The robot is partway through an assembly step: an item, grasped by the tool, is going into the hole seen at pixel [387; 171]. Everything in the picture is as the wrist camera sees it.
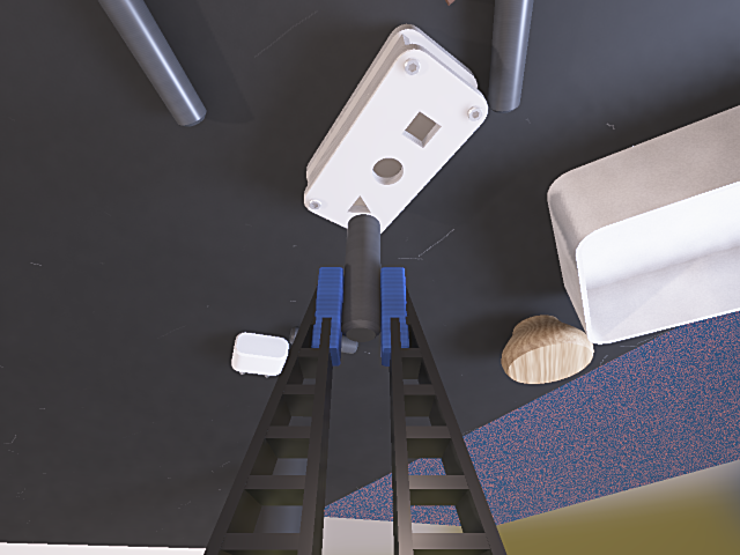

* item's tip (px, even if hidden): (364, 222)
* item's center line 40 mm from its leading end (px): (361, 311)
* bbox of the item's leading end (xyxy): [352, 214, 376, 231]
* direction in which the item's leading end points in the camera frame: [0.01, -0.81, 0.59]
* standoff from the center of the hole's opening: 25 mm
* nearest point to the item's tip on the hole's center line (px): (392, 210)
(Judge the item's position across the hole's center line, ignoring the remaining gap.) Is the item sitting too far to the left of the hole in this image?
Yes
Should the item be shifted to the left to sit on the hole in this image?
No
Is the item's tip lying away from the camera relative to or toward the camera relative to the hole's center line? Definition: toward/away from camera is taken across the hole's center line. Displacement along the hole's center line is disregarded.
away
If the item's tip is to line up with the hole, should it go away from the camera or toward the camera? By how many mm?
toward, 5 mm
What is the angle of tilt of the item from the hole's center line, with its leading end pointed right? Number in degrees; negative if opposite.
+3
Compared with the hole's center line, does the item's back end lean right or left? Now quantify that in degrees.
left, 3 degrees
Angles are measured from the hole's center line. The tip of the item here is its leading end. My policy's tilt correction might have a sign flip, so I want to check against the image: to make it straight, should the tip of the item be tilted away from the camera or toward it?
The tip should be tilted away from the camera.
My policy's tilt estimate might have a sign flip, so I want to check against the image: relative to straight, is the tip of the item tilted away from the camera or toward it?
The tip is tilted toward the camera.
